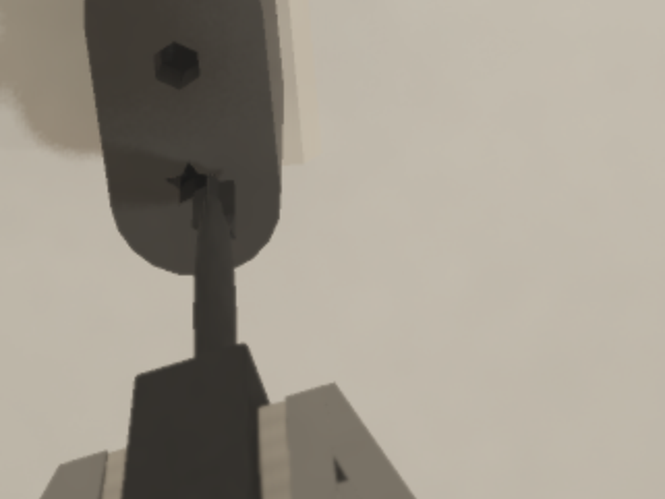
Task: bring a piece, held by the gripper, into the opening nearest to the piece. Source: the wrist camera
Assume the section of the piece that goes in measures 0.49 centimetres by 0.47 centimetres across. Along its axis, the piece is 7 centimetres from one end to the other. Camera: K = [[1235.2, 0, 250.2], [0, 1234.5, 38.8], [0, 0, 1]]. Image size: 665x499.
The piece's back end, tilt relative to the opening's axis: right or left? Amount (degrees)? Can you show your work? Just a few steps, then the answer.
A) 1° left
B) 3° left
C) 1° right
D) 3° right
Tip at (216, 191)
50 mm back along its center line: (214, 473)
If it were straight, that would be at (174, 473)
The difference has a component of 38.9 px right
At about 13.17 px/mm, that's 38.9 / 13.17 = 3.0 mm
Its back end leans asin(3.0 / 50) = 3° that way, so its tip points left
Answer: D
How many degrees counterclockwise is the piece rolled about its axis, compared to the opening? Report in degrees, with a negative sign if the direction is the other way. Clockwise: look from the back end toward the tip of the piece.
13
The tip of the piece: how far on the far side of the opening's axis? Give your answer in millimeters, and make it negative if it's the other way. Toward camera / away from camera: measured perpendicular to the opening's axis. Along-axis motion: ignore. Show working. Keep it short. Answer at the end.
Tip at (216, 191), opening at (191, 184)
Gap along the axis ≈ 2.5 mm
Pushed straight in, it lands at (217, 182)
Its miss has a component of 7.0 px towards the camera
Scale that way ≈ 7.83 px/mm
Offset = 7.0 / 7.83 = 0.9 mm
Answer: -0.9
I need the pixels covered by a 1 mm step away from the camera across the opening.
7.8
